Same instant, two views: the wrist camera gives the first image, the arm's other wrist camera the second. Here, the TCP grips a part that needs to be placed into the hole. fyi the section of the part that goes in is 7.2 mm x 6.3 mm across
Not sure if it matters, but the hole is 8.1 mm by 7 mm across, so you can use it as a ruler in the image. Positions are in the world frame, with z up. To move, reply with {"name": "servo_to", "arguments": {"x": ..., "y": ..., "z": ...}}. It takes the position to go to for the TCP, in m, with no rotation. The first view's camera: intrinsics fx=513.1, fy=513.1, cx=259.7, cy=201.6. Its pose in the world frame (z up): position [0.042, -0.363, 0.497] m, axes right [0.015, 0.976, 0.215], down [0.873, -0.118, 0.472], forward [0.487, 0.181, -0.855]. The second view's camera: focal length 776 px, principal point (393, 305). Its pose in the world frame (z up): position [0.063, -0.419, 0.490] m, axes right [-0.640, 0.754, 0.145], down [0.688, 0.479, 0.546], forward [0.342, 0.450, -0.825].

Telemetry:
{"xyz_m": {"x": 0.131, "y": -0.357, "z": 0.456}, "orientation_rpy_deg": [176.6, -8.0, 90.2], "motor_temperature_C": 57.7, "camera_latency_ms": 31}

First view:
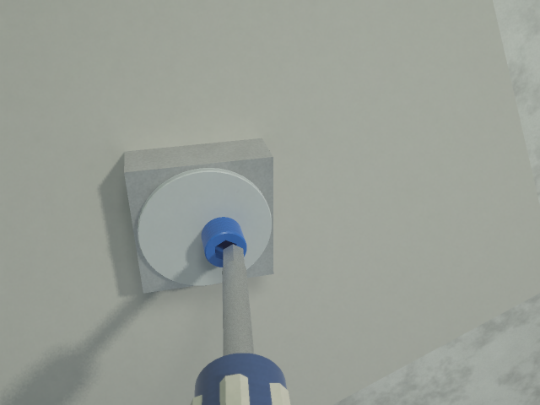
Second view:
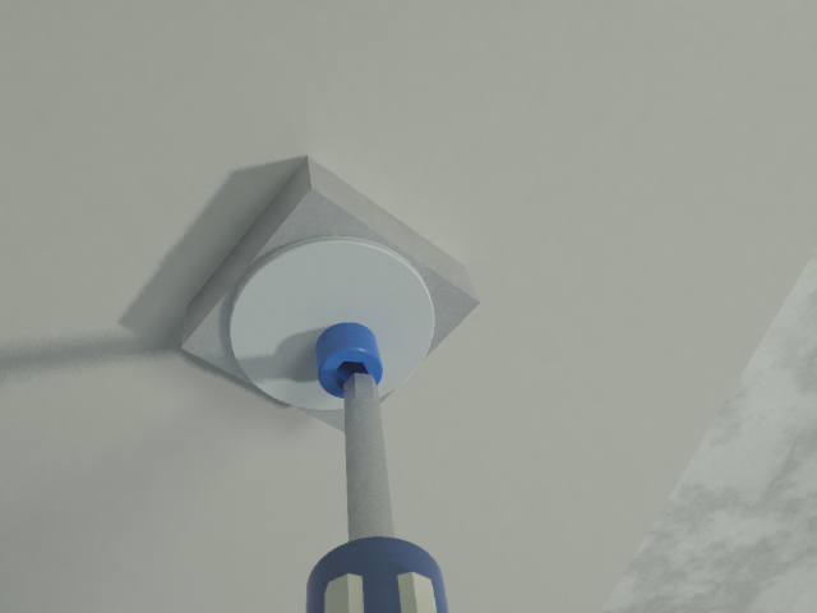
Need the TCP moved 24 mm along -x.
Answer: {"name": "servo_to", "arguments": {"x": 0.107, "y": -0.357, "z": 0.456}}
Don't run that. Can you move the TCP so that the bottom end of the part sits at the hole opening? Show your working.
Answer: Now at {"x": 0.131, "y": -0.357, "z": 0.456}
Move by {"x": 0.001, "y": -0.002, "z": -0.003}
x: 0.131 + 0.001 = 0.132
y: -0.357 - 0.002 = -0.359
z: 0.456 - 0.003 = 0.453
Answer: {"name": "servo_to", "arguments": {"x": 0.132, "y": -0.359, "z": 0.453}}
